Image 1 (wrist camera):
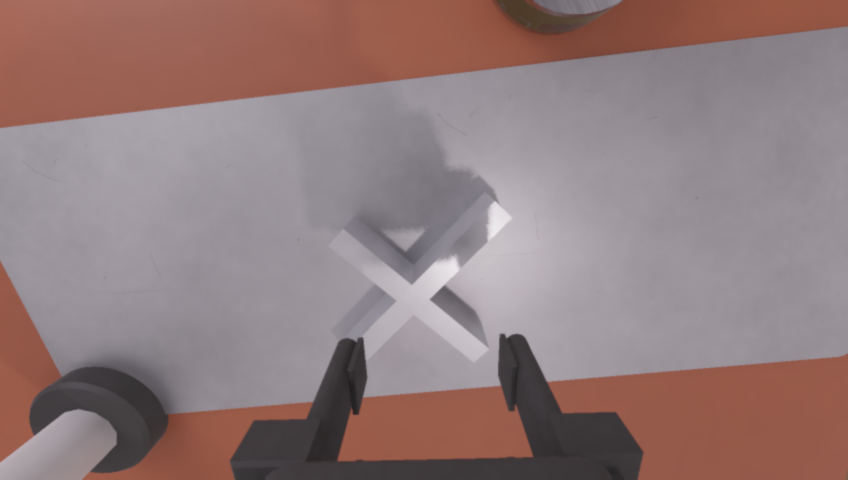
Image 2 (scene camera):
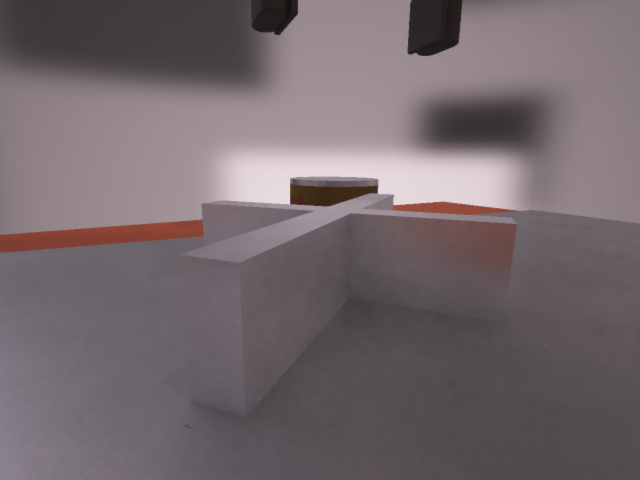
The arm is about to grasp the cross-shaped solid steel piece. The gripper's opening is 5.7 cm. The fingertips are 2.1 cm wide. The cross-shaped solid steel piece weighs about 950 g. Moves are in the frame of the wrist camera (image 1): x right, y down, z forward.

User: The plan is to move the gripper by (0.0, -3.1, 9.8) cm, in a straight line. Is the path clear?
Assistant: No.
